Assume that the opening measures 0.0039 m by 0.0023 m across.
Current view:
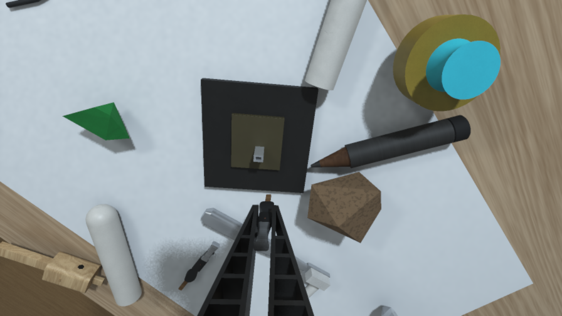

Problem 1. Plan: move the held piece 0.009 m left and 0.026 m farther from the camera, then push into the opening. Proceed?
No. That move goes the wrong way. Tilt the held piece's tail end 3 degrees right and 13 degrees farther from the camera, pivoting on its tip. Turn it 3 degrees clockwise, as seen from its tail end. Shift the held piece 0.009 m left and 0.026 m closer to the camera. Then slide it straight in.

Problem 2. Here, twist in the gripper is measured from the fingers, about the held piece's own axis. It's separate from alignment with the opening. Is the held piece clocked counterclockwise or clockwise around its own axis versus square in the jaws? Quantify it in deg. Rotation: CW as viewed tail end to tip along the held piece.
Hard to tell from this view: somewhere between 29 degrees clockwise and 20 degrees counterclockwise. I'd look again from closer, or from another side.
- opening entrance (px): (258, 158)
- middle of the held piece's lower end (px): (268, 195)
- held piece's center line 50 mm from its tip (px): (263, 228)
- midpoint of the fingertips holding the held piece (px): (265, 215)
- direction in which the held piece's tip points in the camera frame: [0.01, -0.21, 0.98]
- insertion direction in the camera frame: [-0.01, -0.44, 0.90]
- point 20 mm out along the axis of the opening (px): (256, 173)
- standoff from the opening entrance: 0.004 m
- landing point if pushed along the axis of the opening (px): (268, 192)
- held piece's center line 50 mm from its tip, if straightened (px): (266, 247)
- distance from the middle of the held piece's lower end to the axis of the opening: 0.028 m
